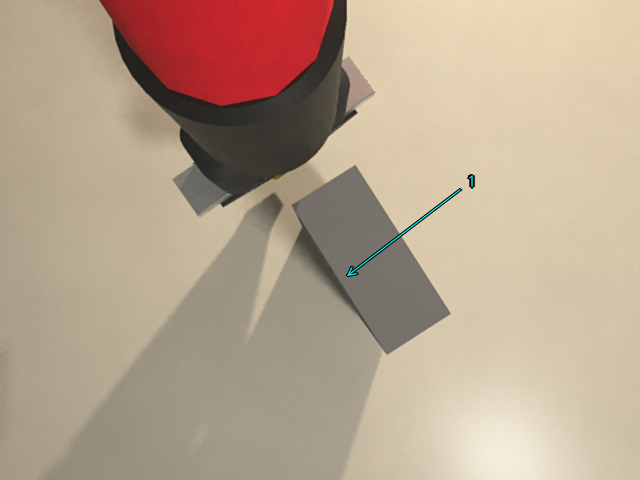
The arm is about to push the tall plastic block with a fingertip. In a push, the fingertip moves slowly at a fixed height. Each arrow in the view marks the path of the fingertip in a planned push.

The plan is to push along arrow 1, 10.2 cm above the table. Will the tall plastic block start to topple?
Yes.
